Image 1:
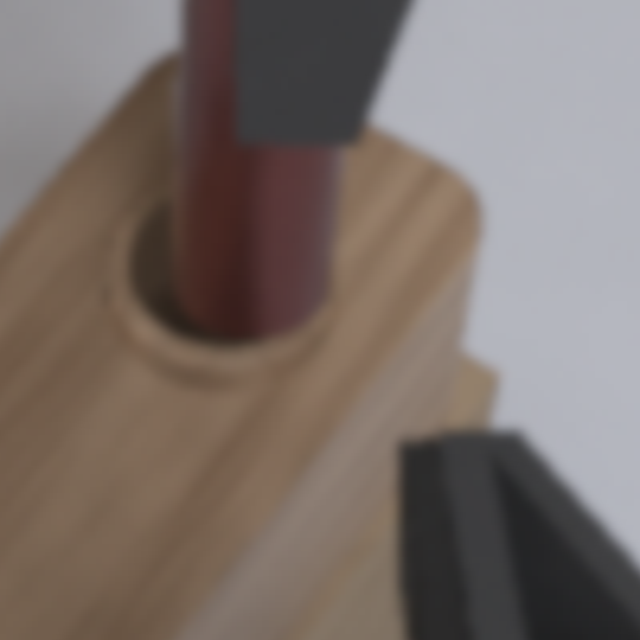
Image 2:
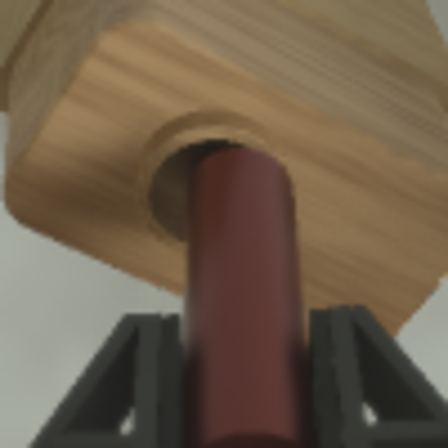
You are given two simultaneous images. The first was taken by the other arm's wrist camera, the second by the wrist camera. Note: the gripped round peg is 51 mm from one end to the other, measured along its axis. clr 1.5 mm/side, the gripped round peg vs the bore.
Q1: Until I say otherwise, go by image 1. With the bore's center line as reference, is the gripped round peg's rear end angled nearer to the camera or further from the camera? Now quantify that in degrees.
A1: further, 4.4 deg

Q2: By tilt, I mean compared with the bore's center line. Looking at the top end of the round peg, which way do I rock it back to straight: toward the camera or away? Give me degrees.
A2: Toward the camera, 4.4°

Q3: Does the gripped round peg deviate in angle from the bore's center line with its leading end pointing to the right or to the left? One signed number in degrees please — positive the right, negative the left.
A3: -0.4

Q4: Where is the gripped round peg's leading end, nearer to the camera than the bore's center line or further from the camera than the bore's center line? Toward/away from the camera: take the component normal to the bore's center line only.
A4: nearer

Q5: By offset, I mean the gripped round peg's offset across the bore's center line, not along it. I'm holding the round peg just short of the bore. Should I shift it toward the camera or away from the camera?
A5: I should shift it away from the camera.

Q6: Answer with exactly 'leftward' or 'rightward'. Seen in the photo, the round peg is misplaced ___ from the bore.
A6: rightward

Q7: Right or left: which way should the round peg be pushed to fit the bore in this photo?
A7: It should be pushed to the left.
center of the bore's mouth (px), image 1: (224, 265)
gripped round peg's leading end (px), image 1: (251, 274)
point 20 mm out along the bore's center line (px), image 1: (231, 126)
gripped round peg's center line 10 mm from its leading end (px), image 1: (257, 198)
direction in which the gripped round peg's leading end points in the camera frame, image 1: [-0.01, 0.61, 0.79]
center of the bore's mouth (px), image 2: (213, 194)
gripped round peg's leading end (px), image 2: (240, 193)
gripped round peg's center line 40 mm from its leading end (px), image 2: (248, 405)
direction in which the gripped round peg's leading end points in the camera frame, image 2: [-0.01, -0.56, 0.83]
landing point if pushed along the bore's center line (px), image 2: (237, 178)
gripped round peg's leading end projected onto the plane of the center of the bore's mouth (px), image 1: (250, 297)

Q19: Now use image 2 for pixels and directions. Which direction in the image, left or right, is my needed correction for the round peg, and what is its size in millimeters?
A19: Left, 3.4 mm

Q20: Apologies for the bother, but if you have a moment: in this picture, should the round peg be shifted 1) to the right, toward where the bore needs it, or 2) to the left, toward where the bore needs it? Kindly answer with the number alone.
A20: 2
